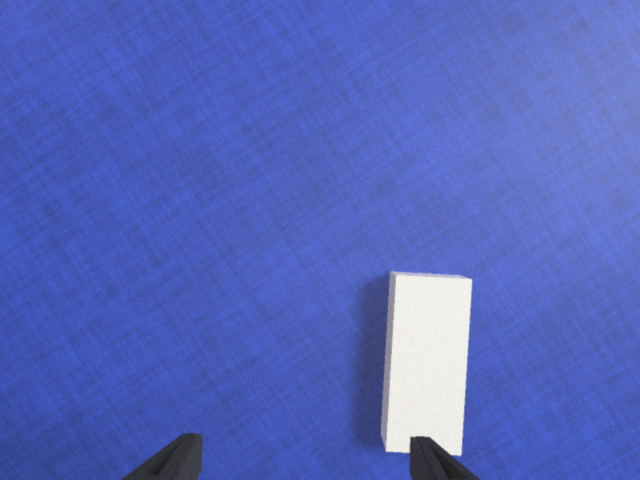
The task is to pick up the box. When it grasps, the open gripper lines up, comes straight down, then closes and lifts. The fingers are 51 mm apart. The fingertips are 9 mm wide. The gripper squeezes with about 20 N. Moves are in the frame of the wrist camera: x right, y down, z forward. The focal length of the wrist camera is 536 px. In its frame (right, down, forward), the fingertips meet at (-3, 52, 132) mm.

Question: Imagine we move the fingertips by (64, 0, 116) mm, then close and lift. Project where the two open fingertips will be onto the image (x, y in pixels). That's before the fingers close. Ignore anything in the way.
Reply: (395, 353) and (506, 354)

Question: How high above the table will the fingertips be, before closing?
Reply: 9 mm

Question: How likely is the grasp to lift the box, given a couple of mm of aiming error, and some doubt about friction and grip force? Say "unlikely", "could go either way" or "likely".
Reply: unlikely
